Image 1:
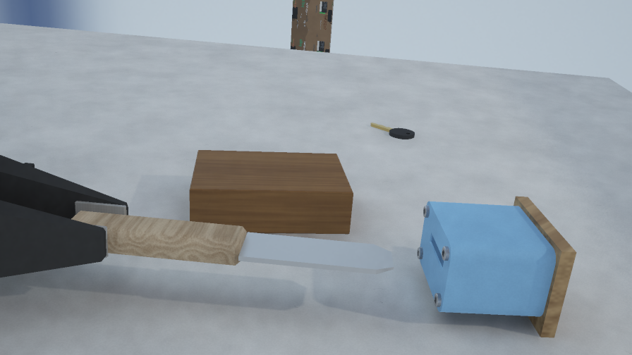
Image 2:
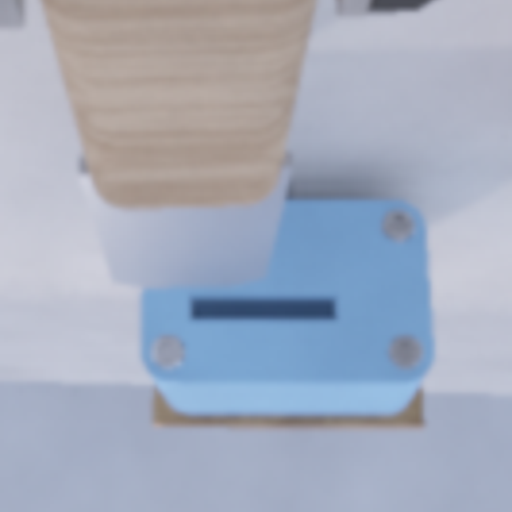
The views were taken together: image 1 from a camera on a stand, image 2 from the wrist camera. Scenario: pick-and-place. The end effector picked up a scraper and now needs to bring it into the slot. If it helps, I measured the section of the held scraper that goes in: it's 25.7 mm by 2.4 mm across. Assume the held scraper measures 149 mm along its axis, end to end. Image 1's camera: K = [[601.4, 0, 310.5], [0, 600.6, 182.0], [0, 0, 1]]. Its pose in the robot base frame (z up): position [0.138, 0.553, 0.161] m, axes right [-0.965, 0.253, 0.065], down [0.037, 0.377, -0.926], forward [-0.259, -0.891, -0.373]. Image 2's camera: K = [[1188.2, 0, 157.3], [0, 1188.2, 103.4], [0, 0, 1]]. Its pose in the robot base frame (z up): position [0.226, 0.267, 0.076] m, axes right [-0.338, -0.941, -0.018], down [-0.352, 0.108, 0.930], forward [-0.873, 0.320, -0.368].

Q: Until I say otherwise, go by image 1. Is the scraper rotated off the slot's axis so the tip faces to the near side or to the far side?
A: near side
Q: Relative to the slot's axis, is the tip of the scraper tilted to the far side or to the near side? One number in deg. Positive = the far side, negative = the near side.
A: -3
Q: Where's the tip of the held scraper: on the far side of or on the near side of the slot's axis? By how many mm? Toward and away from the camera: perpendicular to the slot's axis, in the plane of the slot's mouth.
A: 11 mm to the near side
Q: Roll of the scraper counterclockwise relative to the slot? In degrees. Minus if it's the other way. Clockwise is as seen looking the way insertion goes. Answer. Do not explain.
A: 2
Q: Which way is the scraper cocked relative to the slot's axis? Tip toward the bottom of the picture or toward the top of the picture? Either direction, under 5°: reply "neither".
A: neither
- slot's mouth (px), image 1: (436, 250)
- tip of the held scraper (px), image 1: (392, 260)
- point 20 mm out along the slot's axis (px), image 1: (394, 248)
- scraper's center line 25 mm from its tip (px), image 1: (337, 255)
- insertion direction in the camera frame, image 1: [1.00, 0.05, 0.04]
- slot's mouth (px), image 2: (263, 308)
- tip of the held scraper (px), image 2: (188, 283)
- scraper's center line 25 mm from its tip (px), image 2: (187, 249)
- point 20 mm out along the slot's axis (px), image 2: (260, 284)
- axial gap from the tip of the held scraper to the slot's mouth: 23 mm
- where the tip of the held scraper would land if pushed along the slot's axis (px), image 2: (198, 311)
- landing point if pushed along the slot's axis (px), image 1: (442, 262)
